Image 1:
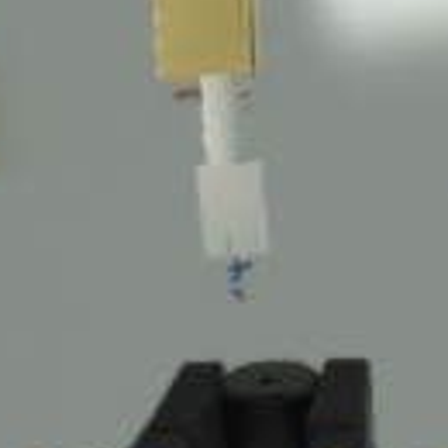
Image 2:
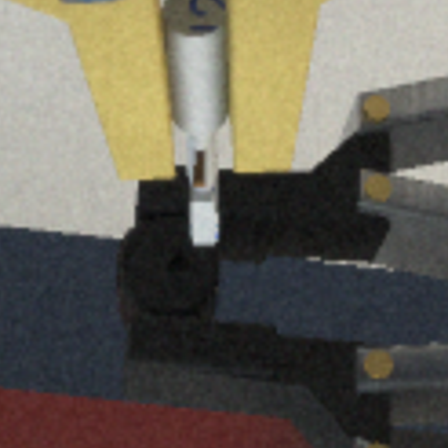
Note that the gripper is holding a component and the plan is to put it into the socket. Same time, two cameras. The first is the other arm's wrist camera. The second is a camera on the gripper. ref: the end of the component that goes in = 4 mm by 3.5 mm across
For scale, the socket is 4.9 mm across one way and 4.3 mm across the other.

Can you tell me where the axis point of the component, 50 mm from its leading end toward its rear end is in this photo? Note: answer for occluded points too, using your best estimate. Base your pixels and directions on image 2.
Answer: (197, 64)
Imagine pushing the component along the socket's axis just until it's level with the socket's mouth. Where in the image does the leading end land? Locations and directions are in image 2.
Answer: (201, 275)
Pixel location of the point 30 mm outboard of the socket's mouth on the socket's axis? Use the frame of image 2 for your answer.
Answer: (186, 177)
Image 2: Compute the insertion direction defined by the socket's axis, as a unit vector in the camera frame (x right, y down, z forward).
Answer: [0.02, 0.37, 0.93]
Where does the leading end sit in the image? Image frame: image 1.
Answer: (242, 299)
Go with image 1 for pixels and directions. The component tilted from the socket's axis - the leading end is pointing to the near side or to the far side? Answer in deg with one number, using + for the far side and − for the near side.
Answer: -4
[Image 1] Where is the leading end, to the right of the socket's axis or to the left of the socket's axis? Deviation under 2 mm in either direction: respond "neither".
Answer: left
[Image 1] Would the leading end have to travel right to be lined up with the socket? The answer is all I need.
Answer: yes
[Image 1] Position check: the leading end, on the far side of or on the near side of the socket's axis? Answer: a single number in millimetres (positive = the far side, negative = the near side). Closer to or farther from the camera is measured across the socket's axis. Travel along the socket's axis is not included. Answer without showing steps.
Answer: -2.9
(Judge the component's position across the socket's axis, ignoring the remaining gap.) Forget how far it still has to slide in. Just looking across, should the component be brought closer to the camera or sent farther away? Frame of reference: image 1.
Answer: farther away
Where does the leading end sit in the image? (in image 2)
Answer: (206, 234)
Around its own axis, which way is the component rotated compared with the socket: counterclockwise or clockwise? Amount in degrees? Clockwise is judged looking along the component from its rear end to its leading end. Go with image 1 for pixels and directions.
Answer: Can't tell exactly from this view: probably between 20° clockwise and 15° counterclockwise. A closer look or another angle would help.
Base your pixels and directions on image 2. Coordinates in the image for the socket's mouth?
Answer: (180, 262)
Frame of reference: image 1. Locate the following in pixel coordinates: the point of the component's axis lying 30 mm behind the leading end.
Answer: (224, 113)
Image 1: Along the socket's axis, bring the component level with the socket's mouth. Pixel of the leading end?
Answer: (251, 389)
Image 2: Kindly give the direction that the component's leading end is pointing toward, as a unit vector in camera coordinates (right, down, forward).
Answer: [0.08, 0.35, 0.93]
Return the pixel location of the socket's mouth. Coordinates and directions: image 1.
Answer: (267, 380)
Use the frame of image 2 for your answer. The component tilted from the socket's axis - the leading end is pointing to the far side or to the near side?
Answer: far side
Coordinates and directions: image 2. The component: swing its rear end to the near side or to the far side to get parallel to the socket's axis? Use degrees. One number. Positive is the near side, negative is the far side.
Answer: -2
